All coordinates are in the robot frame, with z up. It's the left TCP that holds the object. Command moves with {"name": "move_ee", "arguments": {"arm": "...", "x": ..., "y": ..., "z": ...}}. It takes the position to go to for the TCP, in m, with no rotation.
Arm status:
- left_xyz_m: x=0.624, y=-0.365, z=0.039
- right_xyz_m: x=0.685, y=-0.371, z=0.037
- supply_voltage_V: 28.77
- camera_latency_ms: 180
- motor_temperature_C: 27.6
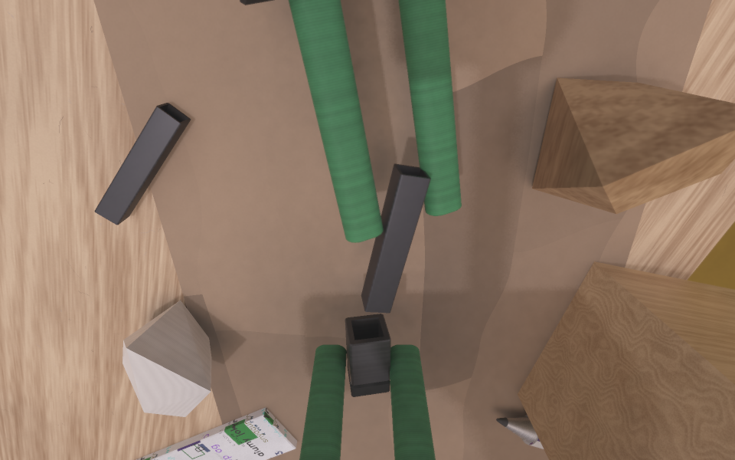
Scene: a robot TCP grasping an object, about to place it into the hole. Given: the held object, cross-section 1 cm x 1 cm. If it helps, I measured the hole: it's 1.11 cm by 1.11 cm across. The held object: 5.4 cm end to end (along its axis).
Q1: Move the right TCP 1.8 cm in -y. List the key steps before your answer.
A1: Now at x=0.685, y=-0.371, z=0.037
Move by x=0.000, y=-0.018, z=0.000
x: 0.685 + 0.000 = 0.685
y: -0.371 - 0.018 = -0.389
z: 0.037 + 0.000 = 0.037
Answer: {"name": "move_ee", "arguments": {"arm": "right", "x": 0.685, "y": -0.389, "z": 0.037}}
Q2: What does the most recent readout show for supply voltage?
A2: 28.77 V
